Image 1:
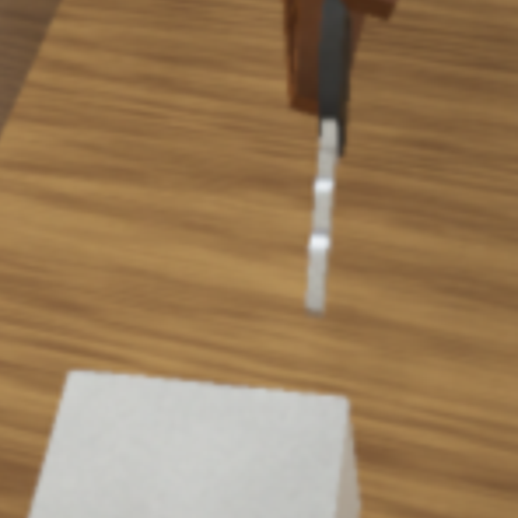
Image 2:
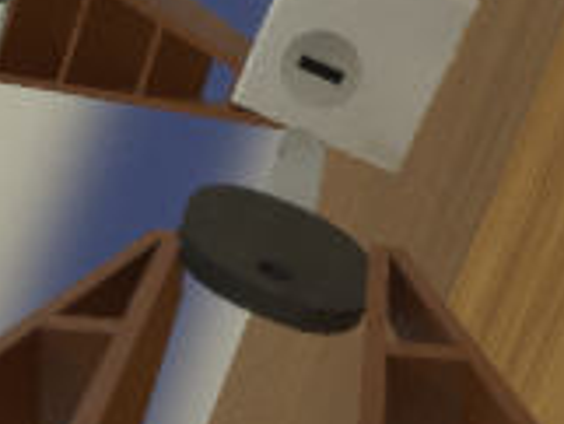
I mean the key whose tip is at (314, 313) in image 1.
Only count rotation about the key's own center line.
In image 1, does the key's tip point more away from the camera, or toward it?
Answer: toward
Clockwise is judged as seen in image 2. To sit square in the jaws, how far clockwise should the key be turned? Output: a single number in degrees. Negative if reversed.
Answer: -19.5
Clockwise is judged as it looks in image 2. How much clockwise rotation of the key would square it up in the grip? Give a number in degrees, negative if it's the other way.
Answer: -19.5
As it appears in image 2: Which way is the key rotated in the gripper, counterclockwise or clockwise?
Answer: clockwise
